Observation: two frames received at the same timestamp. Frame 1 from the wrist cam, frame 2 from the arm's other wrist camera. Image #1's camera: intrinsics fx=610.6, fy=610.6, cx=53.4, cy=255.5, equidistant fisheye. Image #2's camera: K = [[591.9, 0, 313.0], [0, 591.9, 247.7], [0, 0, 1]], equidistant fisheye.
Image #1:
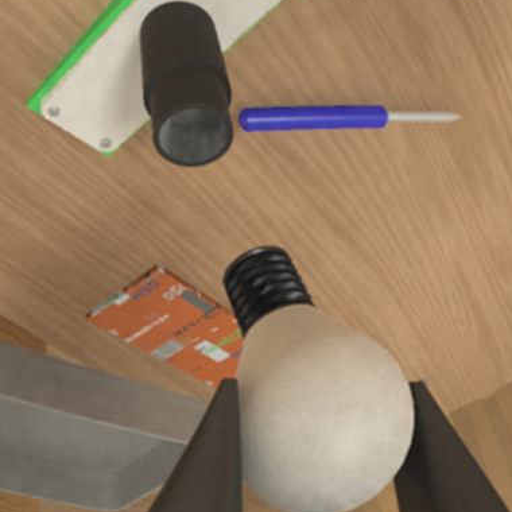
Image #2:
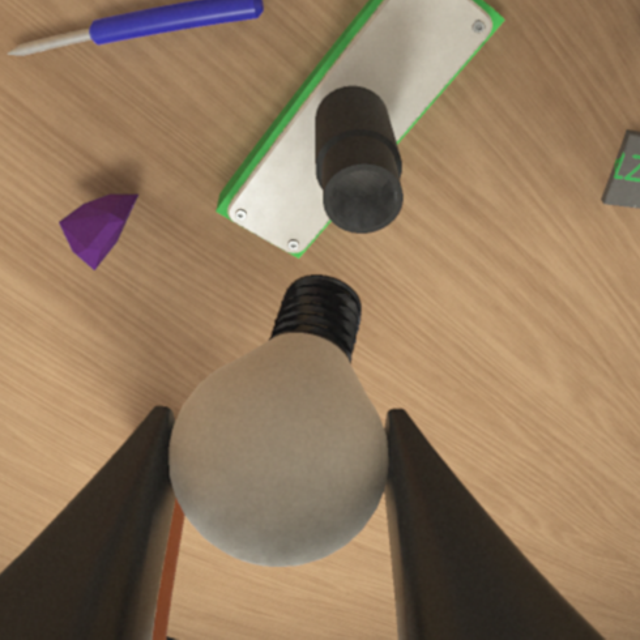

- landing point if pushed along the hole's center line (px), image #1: (233, 143)
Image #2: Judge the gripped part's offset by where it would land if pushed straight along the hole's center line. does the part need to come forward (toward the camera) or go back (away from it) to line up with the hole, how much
back, 2 mm
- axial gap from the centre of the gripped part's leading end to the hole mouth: 44 mm
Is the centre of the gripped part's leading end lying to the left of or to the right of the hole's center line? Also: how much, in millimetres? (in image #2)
left, 11 mm
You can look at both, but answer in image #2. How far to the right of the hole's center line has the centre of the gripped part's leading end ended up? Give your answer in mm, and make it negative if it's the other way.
-11
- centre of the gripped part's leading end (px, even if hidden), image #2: (323, 302)
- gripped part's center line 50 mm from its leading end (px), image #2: (261, 519)
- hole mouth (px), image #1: (193, 136)
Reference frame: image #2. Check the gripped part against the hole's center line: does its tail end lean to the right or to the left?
left
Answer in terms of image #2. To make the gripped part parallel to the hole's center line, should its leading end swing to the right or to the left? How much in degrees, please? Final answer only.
left, 12°
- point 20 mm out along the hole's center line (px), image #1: (199, 188)
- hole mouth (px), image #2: (363, 200)
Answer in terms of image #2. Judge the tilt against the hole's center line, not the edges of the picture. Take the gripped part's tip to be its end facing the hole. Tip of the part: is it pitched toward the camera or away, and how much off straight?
Toward, 3°
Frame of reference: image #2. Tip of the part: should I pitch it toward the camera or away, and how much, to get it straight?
Away, 3°
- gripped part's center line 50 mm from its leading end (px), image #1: (339, 474)
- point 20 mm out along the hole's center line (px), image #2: (369, 242)
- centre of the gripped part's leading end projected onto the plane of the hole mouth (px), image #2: (321, 196)
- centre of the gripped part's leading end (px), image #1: (256, 270)
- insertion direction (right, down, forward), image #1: [0.08, -0.77, 0.63]
